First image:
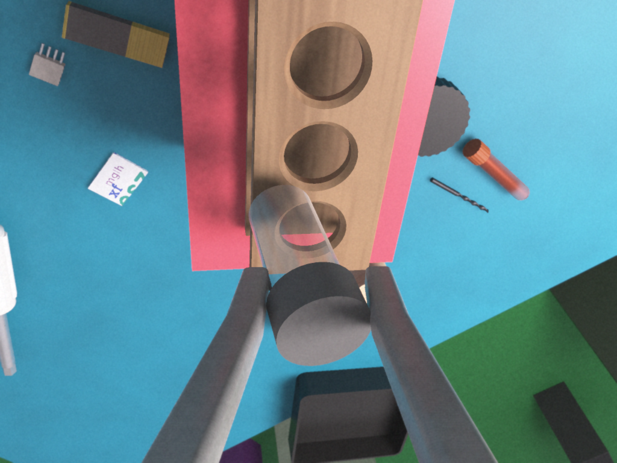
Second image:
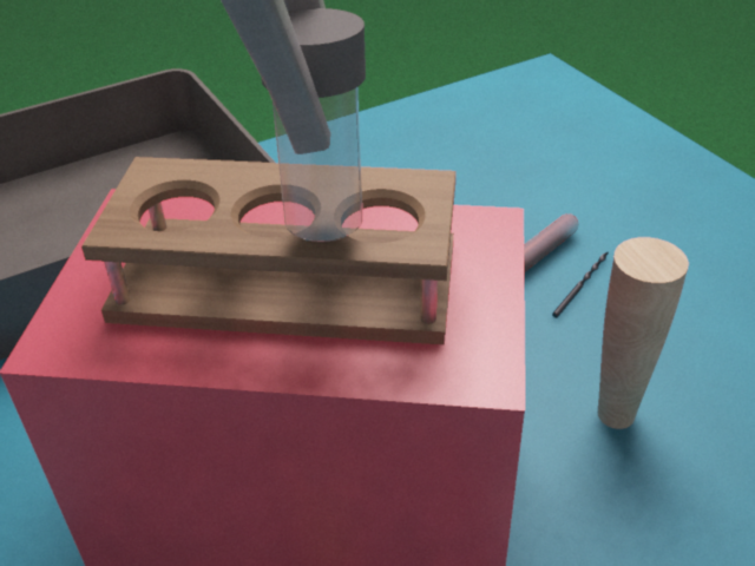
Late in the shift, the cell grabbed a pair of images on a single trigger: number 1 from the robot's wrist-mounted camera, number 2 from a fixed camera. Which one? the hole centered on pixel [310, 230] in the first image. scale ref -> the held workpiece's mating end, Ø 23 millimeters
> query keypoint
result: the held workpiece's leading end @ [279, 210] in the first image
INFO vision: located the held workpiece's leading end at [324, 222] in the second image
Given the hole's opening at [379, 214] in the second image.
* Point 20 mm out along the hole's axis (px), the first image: [319, 265]
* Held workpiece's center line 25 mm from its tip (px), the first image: [296, 255]
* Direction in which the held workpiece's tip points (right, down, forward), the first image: [-0.25, -0.60, 0.76]
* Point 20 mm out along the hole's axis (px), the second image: [377, 159]
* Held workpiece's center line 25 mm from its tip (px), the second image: [318, 145]
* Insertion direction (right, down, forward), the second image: [0.03, 0.76, 0.65]
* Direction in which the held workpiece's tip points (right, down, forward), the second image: [0.03, 0.82, 0.58]
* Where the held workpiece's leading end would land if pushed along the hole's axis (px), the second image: [325, 239]
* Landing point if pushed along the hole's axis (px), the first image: [277, 200]
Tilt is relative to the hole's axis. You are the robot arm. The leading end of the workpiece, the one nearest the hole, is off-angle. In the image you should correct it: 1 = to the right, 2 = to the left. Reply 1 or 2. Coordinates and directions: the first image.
1
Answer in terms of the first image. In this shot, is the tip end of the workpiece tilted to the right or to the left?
It's tilted to the left.
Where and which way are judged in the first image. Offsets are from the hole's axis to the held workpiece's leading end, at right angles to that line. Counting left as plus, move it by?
-9.4 mm
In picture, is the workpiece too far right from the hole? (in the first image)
No
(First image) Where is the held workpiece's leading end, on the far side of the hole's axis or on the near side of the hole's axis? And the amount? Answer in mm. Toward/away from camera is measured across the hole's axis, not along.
17.6 mm to the near side
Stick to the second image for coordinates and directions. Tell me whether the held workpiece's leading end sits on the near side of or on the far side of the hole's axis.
Near side
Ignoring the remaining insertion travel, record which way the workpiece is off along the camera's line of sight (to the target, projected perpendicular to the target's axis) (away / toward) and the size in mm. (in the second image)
Toward, 10.8 mm
